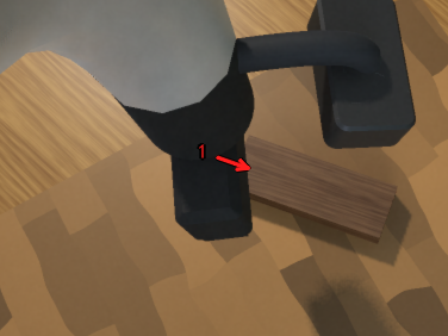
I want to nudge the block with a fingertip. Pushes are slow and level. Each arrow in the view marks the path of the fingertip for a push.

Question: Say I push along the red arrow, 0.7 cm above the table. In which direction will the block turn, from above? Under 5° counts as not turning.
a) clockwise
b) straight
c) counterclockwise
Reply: b

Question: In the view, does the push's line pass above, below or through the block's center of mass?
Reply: Through it

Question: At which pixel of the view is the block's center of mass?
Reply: (313, 189)

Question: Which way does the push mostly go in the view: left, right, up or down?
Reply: right

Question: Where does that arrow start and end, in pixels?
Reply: From (217, 157) to (247, 168)
